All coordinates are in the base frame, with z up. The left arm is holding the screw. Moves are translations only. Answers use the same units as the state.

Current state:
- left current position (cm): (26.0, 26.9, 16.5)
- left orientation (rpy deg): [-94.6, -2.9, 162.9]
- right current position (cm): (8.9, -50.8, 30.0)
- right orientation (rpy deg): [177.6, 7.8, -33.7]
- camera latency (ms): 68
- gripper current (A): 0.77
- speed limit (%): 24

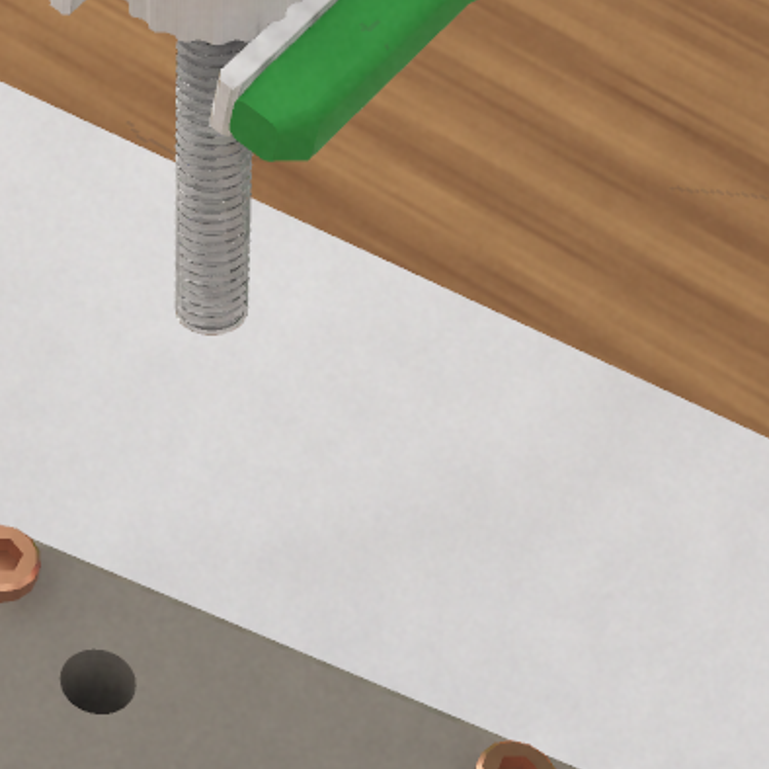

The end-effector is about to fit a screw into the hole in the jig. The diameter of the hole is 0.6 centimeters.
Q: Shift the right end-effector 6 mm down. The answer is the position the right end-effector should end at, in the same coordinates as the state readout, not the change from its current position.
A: (8.9, -50.8, 29.4)
